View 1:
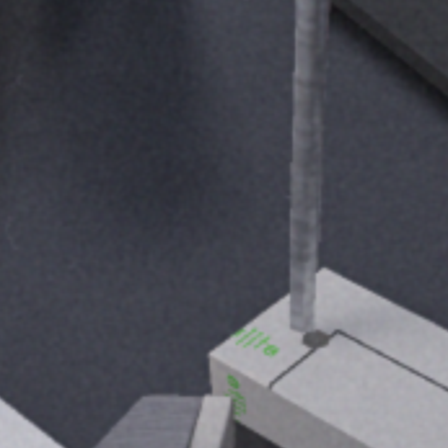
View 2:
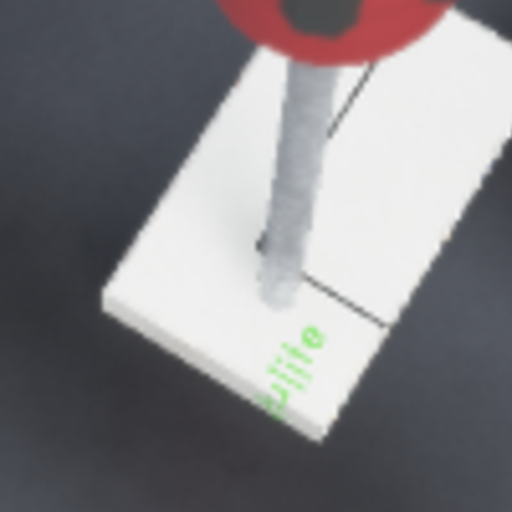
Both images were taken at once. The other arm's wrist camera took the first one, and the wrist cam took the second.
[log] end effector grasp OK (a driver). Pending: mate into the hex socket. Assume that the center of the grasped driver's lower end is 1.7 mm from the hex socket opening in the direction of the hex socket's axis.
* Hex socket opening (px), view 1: (315, 339)
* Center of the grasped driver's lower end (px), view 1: (301, 325)
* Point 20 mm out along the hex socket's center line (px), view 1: (311, 190)
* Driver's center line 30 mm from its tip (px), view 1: (310, 88)
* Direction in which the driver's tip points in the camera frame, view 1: [-0.06, 0.77, 0.64]
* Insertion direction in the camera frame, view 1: [-0.01, 0.76, 0.64]
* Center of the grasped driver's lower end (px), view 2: (278, 294)
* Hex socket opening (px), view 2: (280, 277)
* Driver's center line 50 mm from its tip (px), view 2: (309, 98)
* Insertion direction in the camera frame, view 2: [-0.06, 0.16, 0.99]
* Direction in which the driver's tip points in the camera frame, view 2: [-0.05, 0.21, 0.98]
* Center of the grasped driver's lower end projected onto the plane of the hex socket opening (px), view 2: (277, 298)
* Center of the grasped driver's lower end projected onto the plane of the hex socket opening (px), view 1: (301, 336)
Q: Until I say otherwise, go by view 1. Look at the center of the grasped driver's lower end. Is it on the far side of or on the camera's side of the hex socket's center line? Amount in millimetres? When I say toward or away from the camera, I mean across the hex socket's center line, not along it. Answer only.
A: Far side, 0.5 mm
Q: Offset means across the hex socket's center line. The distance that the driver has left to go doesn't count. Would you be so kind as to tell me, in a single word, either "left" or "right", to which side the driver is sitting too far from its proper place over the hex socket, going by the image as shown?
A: left
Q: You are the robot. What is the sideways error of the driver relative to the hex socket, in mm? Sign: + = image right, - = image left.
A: -1.5 mm
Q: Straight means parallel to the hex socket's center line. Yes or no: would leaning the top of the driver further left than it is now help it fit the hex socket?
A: yes
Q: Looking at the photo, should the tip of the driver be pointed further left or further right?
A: It should be pointed further right.
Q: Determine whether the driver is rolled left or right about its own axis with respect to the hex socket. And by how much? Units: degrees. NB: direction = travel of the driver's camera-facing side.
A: Hard to tell from this view: probably between 8° left and 21° right. I'd look again from closer, or from another side.
